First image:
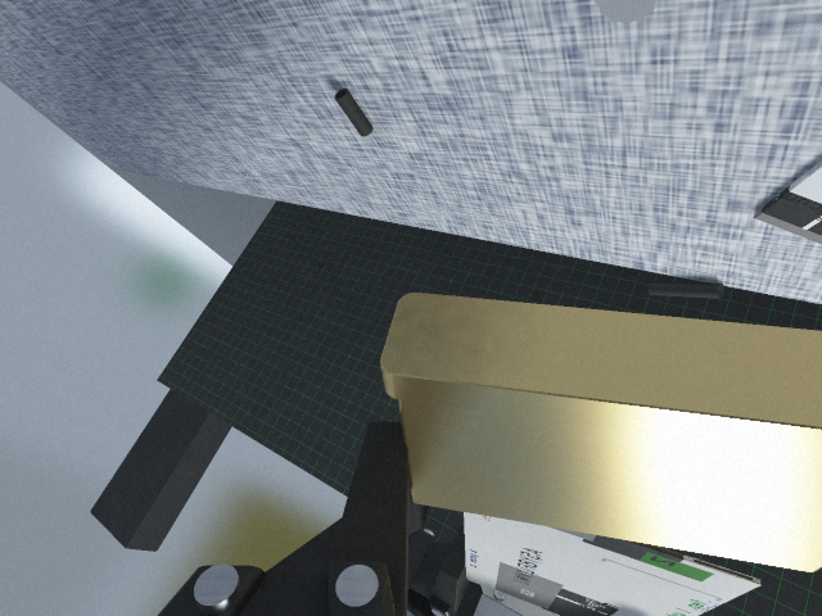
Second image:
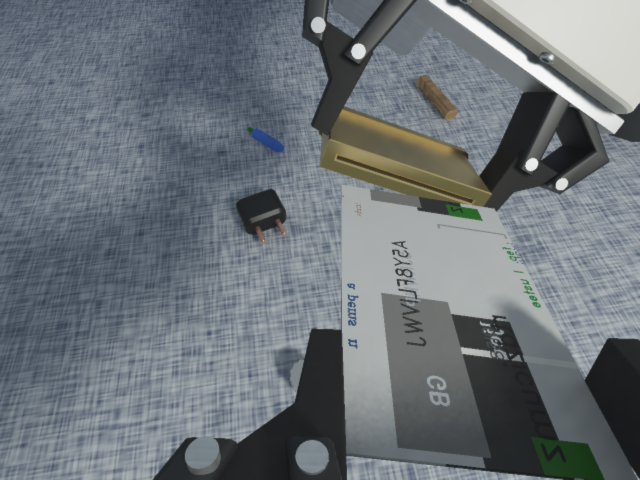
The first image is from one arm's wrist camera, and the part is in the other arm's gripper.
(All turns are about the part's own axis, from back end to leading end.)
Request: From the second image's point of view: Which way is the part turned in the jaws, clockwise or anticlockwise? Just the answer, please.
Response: clockwise
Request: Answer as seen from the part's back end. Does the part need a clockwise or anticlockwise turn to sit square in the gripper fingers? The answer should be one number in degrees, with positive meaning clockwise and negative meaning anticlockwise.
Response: -7.9
